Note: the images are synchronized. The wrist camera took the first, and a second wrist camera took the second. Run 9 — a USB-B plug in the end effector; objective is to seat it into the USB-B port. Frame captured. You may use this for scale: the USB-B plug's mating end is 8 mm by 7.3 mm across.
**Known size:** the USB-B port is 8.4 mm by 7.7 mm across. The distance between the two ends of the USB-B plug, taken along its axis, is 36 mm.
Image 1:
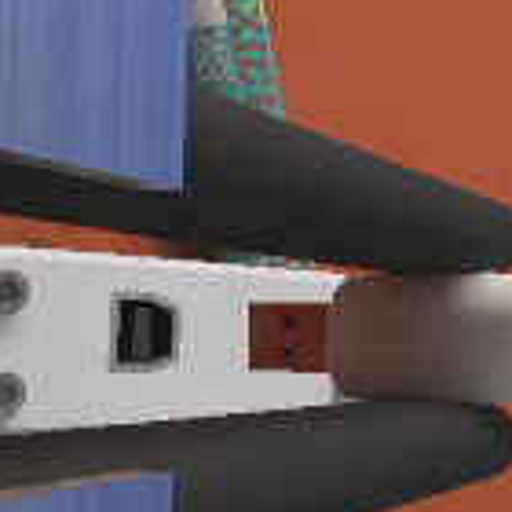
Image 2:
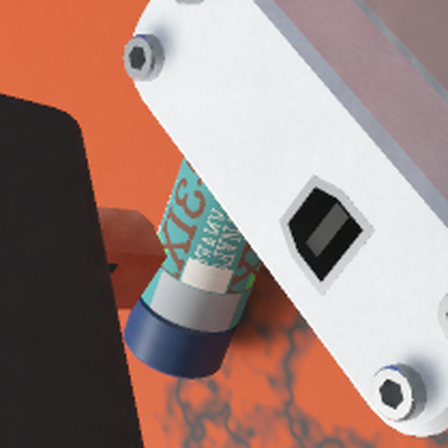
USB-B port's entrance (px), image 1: (145, 332)
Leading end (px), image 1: (268, 337)
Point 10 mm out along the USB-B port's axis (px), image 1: (192, 334)
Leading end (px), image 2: (139, 256)
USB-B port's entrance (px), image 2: (321, 230)
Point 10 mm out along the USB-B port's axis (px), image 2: (253, 237)
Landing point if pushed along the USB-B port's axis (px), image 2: (327, 237)
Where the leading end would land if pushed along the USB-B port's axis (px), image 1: (138, 333)

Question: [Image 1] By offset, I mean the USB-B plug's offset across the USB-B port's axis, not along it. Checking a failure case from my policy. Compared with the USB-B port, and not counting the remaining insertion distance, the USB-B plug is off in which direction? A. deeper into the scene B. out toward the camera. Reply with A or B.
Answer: B

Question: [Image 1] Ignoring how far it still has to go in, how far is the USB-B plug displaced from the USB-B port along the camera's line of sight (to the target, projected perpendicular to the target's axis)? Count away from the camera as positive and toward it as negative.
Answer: -1 mm

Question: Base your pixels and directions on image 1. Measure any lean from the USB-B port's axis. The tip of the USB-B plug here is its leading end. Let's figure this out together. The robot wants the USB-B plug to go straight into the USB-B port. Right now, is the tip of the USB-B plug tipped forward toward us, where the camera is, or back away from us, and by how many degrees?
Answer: Forward toward us, 12.7 degrees.

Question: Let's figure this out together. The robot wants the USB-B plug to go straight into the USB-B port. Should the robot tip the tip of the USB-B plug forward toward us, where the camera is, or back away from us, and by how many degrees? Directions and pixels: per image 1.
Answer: Back away from us, 12.7 degrees.

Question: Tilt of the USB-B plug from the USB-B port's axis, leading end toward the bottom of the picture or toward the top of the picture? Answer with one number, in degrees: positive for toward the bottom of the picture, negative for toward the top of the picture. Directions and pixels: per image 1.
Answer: +1.2

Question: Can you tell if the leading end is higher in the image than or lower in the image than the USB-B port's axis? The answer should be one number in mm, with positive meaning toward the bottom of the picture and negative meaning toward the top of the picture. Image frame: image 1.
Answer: 0
